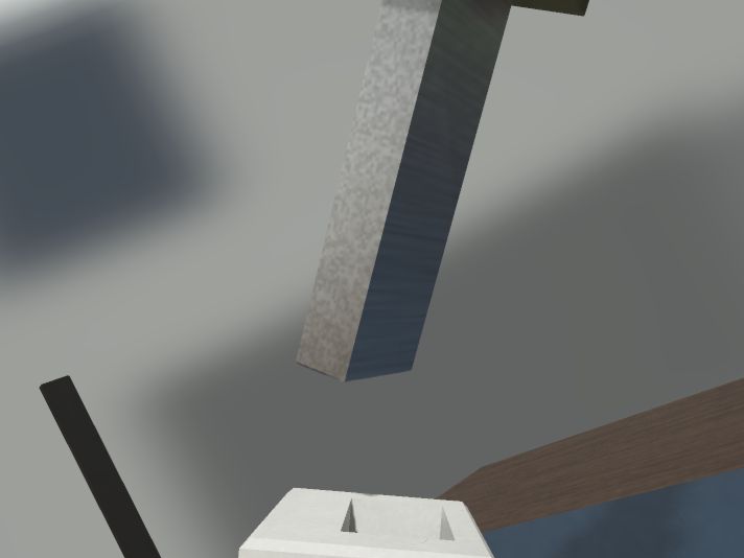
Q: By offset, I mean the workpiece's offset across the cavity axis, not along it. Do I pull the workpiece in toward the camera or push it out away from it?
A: Pull it in toward the camera, 3.8 mm.
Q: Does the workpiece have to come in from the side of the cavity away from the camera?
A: Yes
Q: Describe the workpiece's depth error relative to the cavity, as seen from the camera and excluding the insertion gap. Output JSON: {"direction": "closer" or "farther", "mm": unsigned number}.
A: {"direction": "farther", "mm": 3.8}
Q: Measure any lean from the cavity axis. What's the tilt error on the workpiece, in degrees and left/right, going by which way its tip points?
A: 9.8° left
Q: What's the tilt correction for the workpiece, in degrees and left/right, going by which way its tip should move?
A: 9.8° right
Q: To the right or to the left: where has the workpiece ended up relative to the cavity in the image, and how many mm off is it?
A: To the left, 7.6 mm
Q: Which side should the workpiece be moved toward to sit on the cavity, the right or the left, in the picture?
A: right
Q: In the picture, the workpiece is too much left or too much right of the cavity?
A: Too much left
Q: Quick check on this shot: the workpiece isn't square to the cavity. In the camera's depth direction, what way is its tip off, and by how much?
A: Away from the camera, 12.9°
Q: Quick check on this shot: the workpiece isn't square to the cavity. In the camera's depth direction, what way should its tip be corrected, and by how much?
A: Toward the camera, 12.9°
